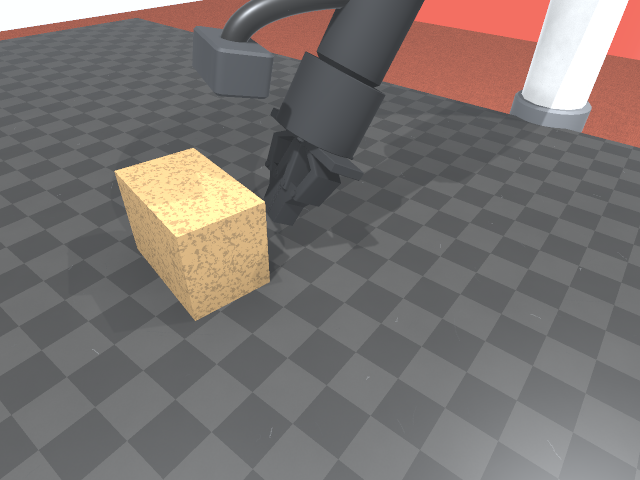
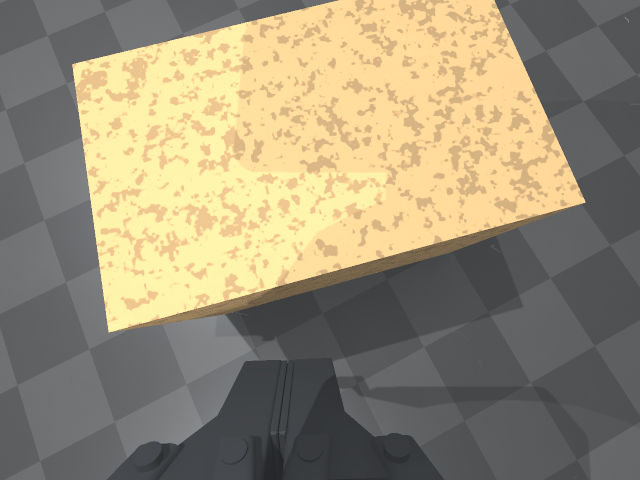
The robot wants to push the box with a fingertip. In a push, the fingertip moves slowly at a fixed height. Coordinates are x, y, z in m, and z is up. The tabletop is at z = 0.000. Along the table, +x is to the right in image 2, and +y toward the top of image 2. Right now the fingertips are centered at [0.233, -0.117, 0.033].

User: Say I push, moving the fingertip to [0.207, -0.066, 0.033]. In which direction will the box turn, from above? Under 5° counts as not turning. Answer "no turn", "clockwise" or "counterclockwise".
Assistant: clockwise
